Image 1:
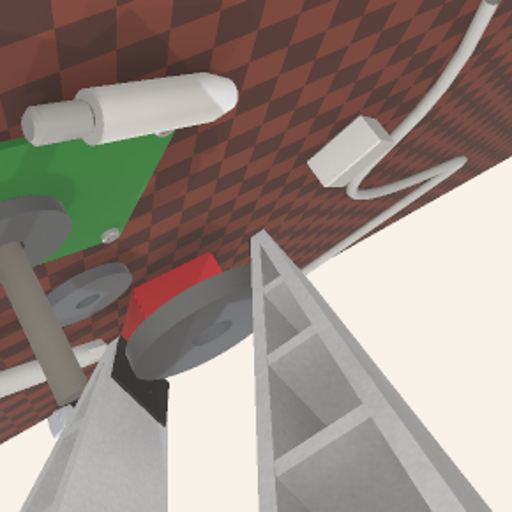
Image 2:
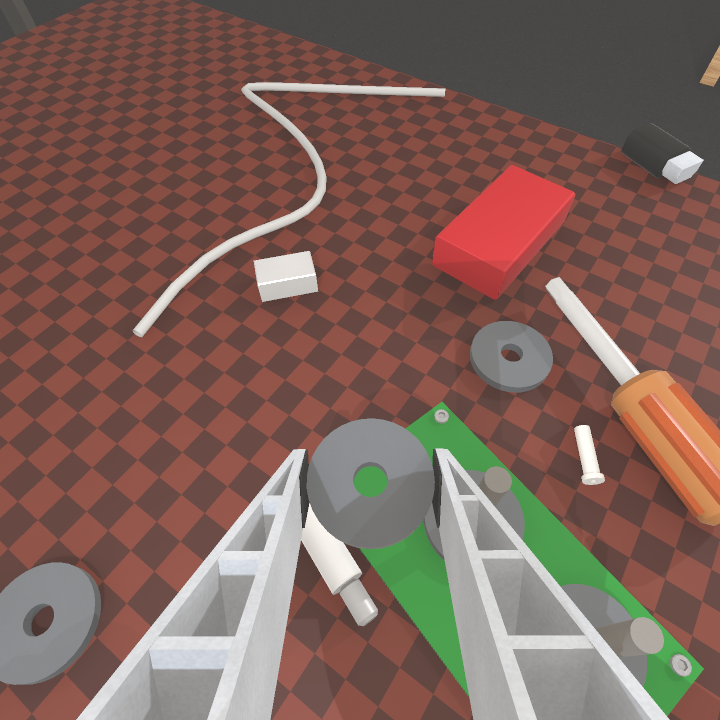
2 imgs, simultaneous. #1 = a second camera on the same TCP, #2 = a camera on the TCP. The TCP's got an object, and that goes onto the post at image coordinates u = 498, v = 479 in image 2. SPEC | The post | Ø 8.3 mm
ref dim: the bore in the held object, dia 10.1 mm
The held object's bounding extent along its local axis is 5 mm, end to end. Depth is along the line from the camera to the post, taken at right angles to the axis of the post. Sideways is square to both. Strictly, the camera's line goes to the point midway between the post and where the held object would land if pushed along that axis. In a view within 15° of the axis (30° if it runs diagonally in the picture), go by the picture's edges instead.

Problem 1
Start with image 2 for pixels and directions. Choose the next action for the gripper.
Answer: Tilt the object's tail end 7 deg to the far side, pivoting on its leading end. Shift the object 35.4 mm right and 15.5 mm to the far side. Then push it straight on.
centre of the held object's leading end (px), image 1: [201, 314]
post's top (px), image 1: [74, 396]
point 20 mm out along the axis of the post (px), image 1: [113, 477]
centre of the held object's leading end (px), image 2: [370, 482]
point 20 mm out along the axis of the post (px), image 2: [514, 453]
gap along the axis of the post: 2.4 mm
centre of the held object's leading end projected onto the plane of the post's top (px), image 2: [370, 485]
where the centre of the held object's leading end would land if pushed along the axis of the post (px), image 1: [196, 305]

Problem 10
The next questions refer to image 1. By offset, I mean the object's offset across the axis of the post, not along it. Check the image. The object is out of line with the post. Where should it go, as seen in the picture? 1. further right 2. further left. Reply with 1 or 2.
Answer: 2

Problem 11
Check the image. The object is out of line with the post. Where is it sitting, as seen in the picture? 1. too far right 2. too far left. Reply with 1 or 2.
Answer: 1

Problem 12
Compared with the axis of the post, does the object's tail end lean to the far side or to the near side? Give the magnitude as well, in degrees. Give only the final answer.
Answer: 7 deg to the near side

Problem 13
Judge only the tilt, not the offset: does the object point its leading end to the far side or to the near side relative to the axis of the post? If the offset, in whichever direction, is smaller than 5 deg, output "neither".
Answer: far side
